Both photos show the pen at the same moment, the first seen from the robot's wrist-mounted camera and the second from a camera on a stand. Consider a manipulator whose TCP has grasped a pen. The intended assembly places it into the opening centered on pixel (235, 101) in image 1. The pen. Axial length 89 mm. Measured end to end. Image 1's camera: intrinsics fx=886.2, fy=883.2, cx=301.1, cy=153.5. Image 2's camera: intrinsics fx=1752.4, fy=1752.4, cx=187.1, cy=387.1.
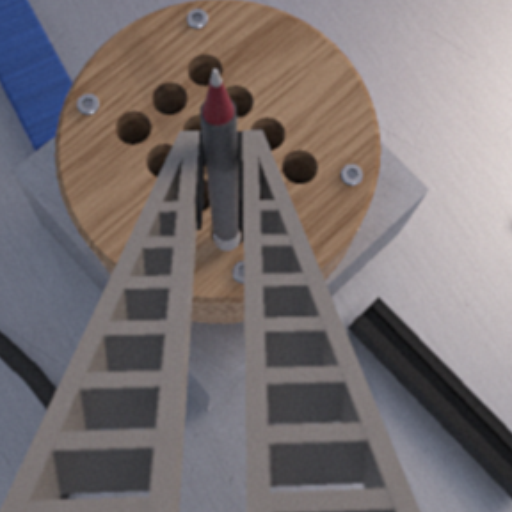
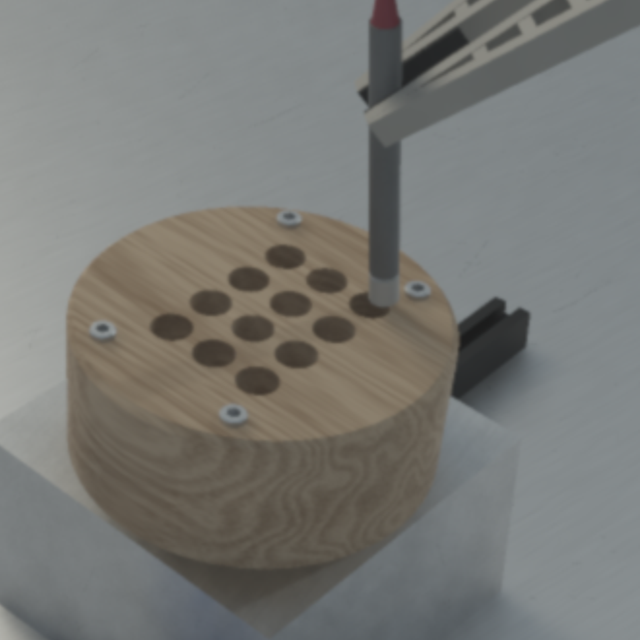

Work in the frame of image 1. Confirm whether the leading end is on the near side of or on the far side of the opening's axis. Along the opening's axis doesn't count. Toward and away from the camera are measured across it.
near side
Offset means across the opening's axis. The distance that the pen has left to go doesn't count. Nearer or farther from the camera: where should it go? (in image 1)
farther
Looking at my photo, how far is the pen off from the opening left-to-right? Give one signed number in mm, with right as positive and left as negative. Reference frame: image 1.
-4.3 mm
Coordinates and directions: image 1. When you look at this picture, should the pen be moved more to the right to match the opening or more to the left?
right
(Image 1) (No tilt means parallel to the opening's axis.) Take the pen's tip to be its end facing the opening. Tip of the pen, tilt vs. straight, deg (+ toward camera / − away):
6.3°
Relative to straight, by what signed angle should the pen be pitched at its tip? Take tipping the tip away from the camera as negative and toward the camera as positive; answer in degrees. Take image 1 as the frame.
-6.3°
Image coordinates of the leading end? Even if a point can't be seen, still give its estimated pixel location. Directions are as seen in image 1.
(227, 239)
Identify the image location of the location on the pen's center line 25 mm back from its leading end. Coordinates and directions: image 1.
(224, 204)
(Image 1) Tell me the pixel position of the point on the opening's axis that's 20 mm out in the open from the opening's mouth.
(235, 73)
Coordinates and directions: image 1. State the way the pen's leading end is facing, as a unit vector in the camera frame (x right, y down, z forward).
[-0.05, 0.42, 0.90]
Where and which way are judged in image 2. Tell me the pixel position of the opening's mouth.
(210, 302)
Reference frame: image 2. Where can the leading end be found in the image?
(384, 300)
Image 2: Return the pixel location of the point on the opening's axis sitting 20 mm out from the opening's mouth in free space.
(215, 233)
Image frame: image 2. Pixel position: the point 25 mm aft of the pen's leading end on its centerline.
(384, 213)
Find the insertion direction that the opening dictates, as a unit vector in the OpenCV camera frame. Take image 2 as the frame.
[-0.04, 0.76, 0.65]
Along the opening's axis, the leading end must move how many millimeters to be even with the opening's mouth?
1.5 mm
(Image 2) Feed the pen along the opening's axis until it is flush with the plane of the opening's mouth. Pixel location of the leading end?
(383, 305)
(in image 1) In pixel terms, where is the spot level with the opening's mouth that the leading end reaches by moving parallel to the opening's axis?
(227, 240)
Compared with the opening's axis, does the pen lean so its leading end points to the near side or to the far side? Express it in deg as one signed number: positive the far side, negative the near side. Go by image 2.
1.4
